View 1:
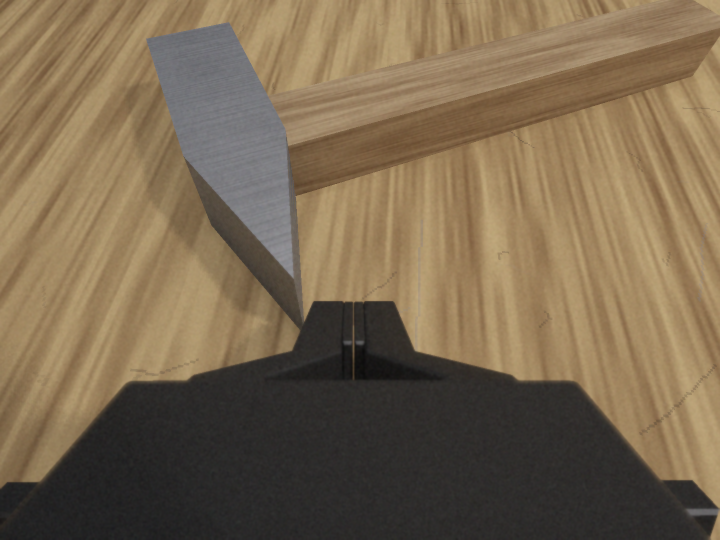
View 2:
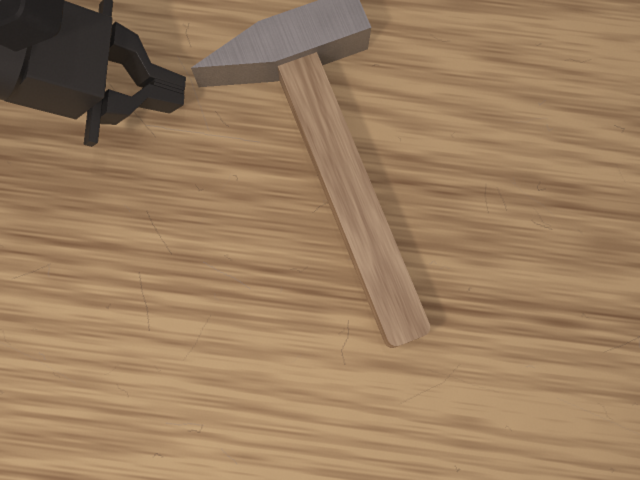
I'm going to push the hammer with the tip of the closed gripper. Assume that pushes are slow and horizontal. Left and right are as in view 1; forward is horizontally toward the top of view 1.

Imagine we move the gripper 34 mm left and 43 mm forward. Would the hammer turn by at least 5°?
Yes.

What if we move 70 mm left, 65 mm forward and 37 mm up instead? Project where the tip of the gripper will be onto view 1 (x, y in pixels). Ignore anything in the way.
[91, 49]

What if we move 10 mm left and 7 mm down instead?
[316, 351]
